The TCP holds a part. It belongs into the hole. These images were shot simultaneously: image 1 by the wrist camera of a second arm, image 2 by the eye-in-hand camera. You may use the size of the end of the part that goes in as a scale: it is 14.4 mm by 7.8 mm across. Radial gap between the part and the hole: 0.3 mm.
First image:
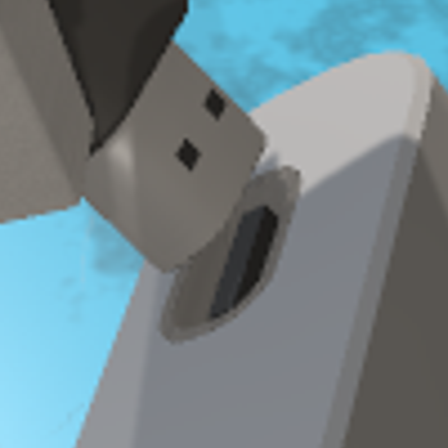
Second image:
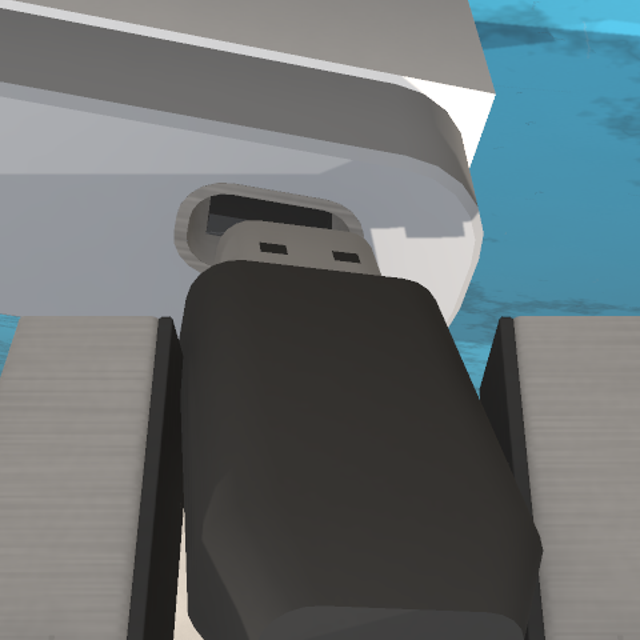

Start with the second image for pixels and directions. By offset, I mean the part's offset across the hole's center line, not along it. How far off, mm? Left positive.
-2.4 mm

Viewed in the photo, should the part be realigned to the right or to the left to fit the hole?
Left

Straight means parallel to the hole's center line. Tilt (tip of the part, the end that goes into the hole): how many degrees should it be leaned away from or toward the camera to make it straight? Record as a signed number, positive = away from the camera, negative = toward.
-8.3°

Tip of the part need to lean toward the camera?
Yes

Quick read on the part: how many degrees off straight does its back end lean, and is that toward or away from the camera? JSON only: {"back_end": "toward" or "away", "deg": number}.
{"back_end": "toward", "deg": 8.3}

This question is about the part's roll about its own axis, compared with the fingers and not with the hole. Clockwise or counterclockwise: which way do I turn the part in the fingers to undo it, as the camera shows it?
counterclockwise

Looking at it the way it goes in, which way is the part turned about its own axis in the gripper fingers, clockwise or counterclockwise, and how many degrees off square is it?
12.3° clockwise

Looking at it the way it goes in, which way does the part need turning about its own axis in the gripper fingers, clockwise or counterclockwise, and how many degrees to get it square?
12.3° counterclockwise

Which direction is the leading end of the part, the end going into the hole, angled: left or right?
left

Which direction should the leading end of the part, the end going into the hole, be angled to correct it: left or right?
right
